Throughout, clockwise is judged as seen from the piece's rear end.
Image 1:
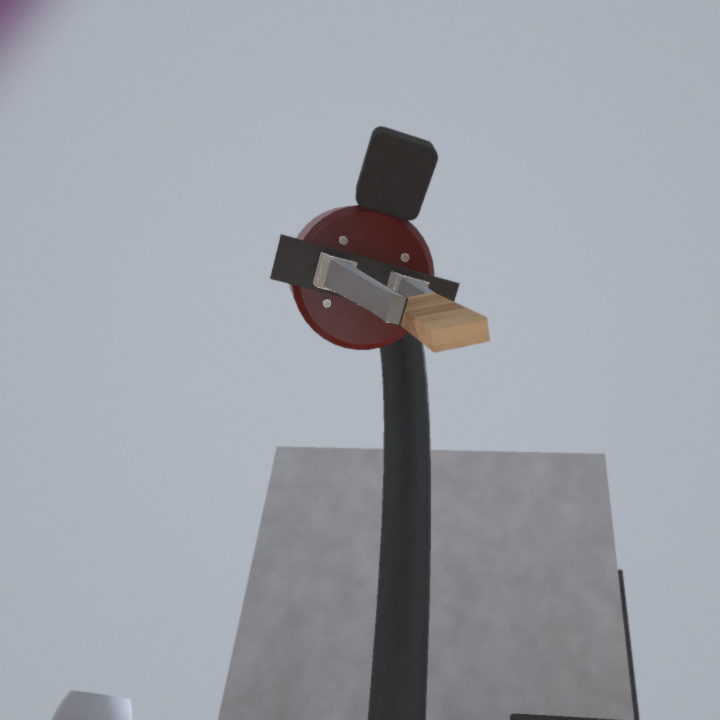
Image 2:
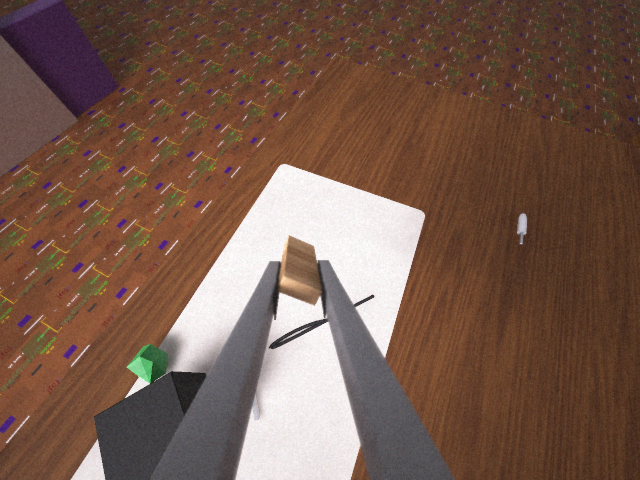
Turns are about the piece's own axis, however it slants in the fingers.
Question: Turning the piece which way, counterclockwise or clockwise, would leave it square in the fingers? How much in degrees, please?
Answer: 25° counterclockwise
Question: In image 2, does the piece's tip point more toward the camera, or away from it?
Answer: Away
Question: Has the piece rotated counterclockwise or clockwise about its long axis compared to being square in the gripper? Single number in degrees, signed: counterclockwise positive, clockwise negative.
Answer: -25
